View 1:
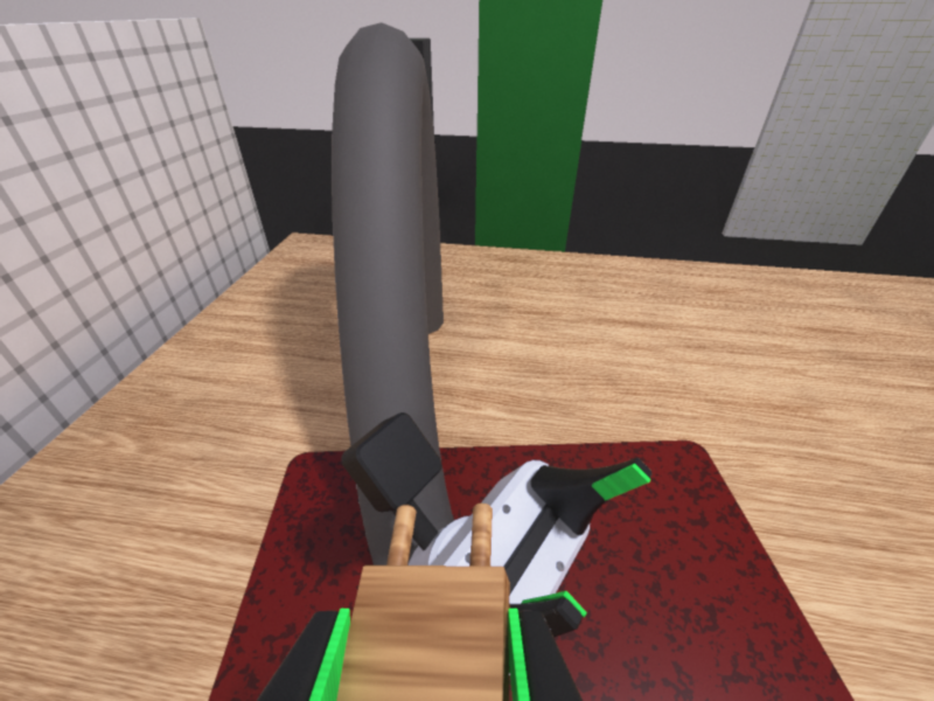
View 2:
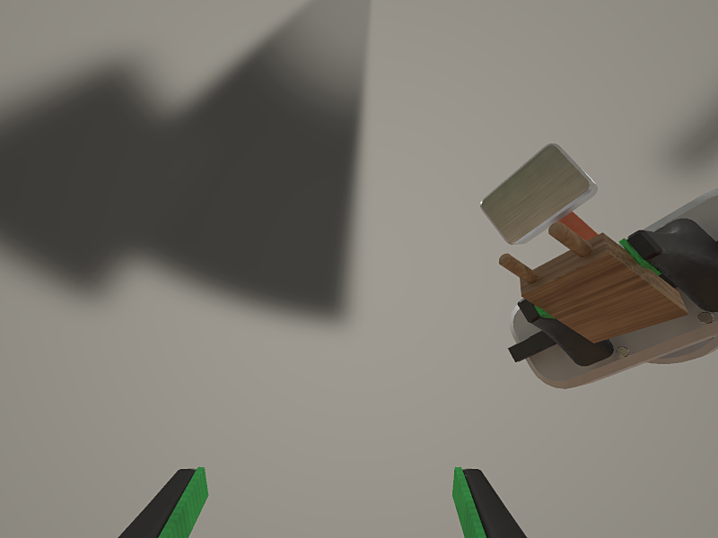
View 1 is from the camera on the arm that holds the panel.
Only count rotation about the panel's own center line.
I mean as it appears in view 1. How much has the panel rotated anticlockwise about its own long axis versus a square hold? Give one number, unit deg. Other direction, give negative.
11
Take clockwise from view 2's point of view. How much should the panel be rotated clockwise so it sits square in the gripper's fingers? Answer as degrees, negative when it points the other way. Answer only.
-11
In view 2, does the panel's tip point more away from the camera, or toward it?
Toward
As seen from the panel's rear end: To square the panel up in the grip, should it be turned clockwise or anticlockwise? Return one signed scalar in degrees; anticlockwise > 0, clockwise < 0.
-11
